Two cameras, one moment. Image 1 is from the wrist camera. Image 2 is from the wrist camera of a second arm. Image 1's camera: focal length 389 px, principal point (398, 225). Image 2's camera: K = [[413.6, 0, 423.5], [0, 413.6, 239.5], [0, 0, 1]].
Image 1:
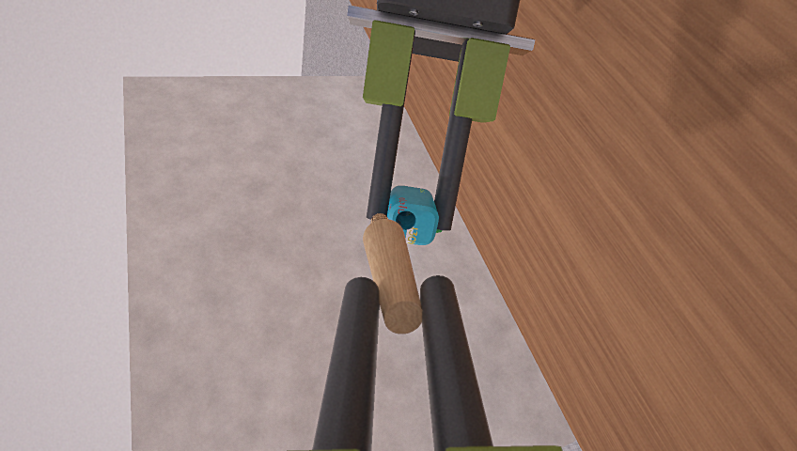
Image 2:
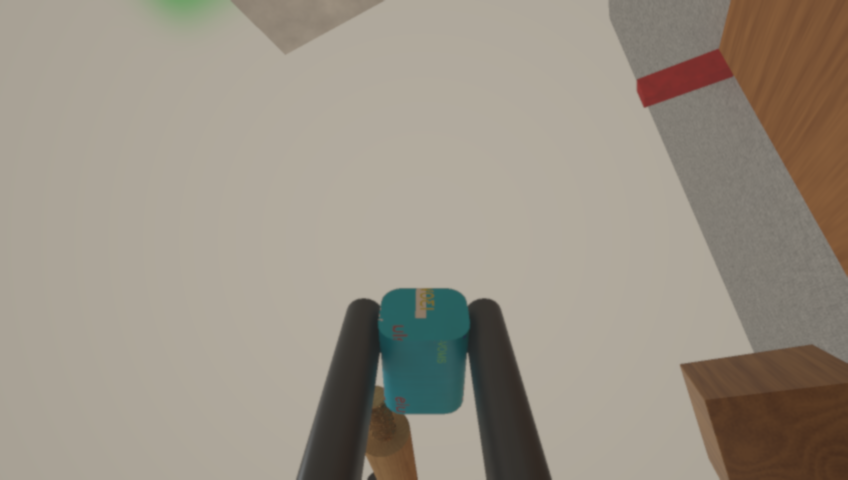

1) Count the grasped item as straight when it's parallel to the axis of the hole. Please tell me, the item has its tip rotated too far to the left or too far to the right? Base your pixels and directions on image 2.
Too far to the left.
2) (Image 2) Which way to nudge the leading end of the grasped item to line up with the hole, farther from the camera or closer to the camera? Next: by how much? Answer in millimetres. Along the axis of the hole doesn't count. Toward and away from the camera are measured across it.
Closer, 3 mm
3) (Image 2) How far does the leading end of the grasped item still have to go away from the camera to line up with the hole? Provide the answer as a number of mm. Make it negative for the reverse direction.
-3
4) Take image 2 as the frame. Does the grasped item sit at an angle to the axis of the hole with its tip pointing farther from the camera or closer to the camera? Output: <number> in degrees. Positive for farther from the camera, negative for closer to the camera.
1
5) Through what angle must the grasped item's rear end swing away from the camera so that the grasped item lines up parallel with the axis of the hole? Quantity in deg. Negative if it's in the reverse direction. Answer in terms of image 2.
1
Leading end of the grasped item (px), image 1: (379, 221)
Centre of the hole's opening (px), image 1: (405, 220)
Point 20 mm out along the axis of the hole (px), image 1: (406, 234)
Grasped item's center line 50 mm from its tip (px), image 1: (390, 265)
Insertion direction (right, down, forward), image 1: [-0.01, -0.36, 0.93]
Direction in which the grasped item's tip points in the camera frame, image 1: [-0.14, -0.38, 0.92]
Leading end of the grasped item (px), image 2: (373, 396)
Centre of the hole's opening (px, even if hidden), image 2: (412, 394)
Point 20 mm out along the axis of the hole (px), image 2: (412, 427)
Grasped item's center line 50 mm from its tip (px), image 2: (396, 469)
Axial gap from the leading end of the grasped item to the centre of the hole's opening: 3 mm
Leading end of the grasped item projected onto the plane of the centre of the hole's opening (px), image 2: (373, 390)
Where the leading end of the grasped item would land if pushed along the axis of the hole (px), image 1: (379, 219)
